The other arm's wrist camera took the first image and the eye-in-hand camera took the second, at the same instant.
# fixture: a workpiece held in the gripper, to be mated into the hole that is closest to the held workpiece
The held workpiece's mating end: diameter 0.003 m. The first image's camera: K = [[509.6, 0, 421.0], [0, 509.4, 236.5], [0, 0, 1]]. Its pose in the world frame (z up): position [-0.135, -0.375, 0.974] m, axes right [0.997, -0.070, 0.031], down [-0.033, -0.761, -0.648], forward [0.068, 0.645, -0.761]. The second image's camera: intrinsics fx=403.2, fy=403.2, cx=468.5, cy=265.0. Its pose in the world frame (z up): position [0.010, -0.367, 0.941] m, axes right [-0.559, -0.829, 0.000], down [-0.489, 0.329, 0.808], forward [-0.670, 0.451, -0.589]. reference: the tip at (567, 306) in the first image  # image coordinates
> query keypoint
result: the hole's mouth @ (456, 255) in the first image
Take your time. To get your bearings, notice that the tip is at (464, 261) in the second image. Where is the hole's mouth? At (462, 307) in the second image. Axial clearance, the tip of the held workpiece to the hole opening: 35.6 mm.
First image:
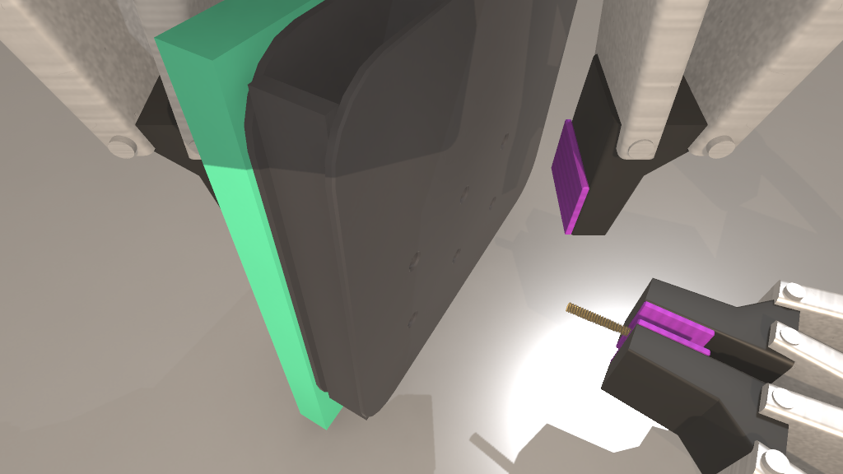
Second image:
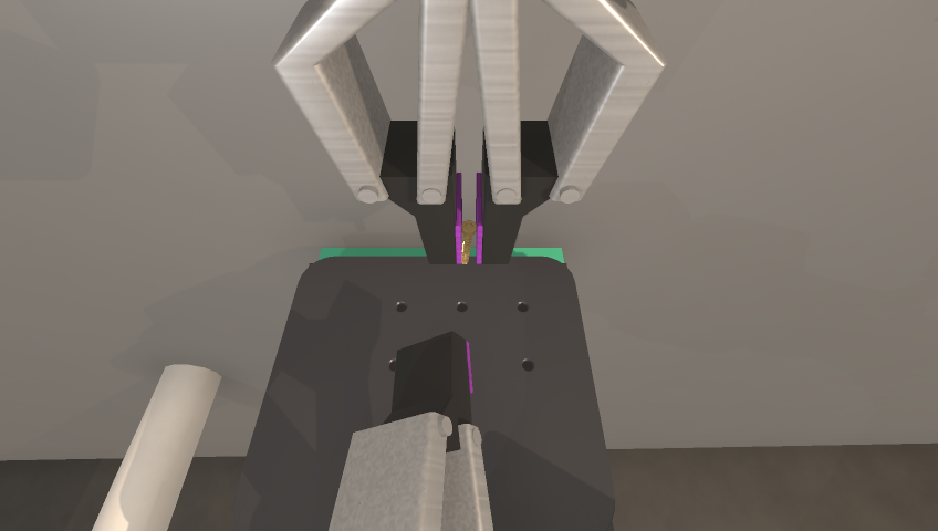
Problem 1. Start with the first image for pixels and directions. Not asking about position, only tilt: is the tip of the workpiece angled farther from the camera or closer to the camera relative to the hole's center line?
Farther
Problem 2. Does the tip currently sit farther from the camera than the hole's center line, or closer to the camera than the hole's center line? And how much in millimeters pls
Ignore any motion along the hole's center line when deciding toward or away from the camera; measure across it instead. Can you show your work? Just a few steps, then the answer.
The first image: tip at (567, 306), hole at (456, 255)
The second image: tip at (464, 261), hole at (462, 307)
Let g be the gap along the axis, d the offset away from the first image's camera, and s the offset downward in the first image
s ≈ -0.1 mm
In the first image it looks 34.1 mm out along the axis: 0.97 g + 0.23 d = 34.1
In the second image it looks 16.2 mm out along the axis: 0.5 g + 0.71 d + 0.49 s = 16.2
Solving: g = 35.7 mm, d = -2.2 mm
Final answer: 2.2 mm closer
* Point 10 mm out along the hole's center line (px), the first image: (486, 269)
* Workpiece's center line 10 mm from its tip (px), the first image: (602, 321)
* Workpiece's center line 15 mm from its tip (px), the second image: (467, 239)
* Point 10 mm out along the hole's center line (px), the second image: (461, 294)
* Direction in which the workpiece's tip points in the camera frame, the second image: [-0.08, 0.45, 0.89]
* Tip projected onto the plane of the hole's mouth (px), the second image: (465, 310)
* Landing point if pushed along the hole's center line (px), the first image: (455, 254)
